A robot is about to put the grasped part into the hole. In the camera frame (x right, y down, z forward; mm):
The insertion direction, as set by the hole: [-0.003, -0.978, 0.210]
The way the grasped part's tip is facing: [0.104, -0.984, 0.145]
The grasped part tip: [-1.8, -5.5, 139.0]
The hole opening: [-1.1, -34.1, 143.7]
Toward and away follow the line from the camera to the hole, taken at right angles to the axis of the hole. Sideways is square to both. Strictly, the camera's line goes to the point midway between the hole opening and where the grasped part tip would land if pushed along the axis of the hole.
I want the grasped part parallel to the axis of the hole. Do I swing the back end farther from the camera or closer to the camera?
closer

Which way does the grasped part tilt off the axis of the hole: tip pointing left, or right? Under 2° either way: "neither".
right

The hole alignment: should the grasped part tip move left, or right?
right

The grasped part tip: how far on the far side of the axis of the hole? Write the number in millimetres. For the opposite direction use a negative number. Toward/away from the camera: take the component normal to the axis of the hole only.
1
